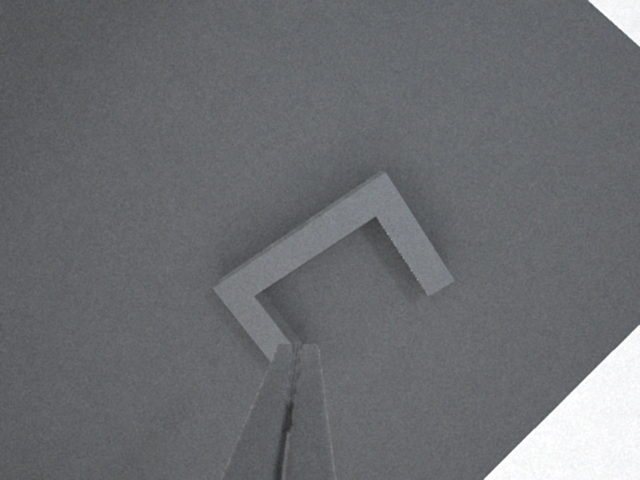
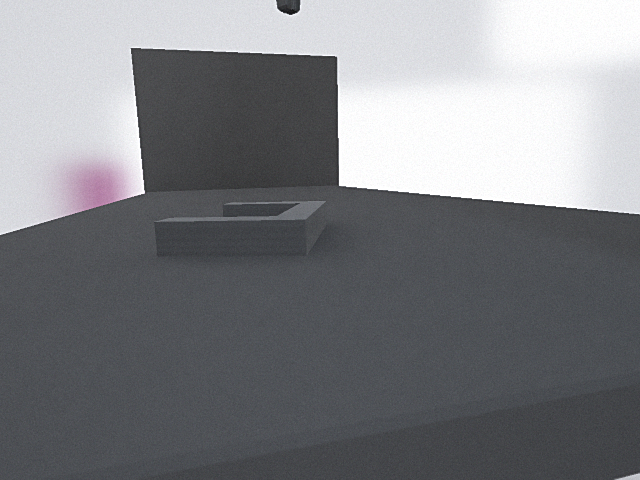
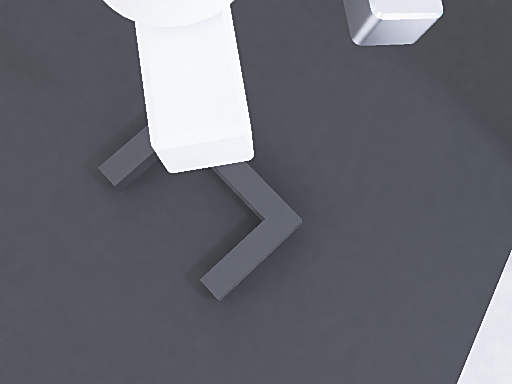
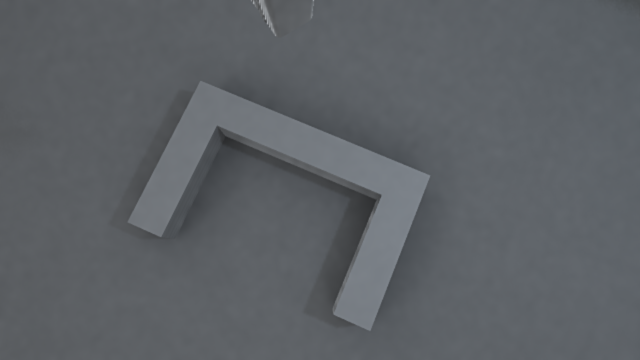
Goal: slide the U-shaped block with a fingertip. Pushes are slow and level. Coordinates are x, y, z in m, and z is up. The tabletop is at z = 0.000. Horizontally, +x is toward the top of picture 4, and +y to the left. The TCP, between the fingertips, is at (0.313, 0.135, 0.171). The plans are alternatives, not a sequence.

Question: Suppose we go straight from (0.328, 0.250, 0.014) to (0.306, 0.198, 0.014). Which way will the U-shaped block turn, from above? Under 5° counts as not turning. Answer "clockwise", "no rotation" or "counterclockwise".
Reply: no rotation

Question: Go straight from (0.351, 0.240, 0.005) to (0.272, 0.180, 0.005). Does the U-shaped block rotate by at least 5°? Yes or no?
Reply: Yes

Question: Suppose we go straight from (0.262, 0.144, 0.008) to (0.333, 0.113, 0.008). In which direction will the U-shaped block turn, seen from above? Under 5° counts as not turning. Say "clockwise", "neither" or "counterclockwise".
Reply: counterclockwise

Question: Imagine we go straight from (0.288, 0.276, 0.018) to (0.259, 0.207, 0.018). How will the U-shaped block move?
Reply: It slides, and turns counterclockwise by about 15° (seen from above).

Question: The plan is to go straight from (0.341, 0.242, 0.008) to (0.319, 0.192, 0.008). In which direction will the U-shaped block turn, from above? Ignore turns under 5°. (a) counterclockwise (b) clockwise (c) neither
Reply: c

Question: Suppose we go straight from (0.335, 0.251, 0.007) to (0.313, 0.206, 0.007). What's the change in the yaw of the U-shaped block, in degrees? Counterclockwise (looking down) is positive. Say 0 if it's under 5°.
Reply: 0
